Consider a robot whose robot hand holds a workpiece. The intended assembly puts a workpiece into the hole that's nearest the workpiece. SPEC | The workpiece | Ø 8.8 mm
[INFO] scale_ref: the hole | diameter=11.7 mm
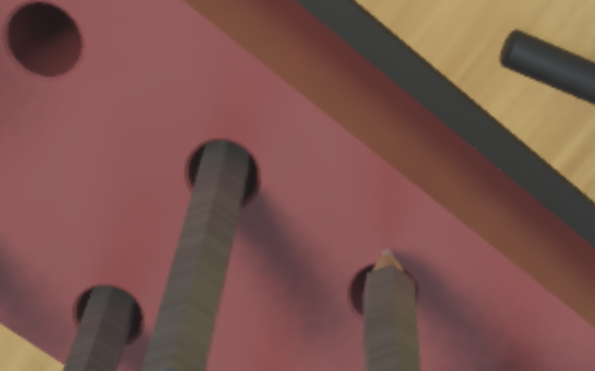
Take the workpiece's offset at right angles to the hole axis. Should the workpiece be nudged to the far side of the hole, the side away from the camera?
Yes
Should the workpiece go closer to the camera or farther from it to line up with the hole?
Farther
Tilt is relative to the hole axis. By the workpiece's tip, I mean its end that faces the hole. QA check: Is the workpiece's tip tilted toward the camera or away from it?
The tip is tilted 4.9° away from the camera.
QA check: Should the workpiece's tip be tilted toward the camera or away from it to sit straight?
The tip should be tilted 4.9° toward the camera.
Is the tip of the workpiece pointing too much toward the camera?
No
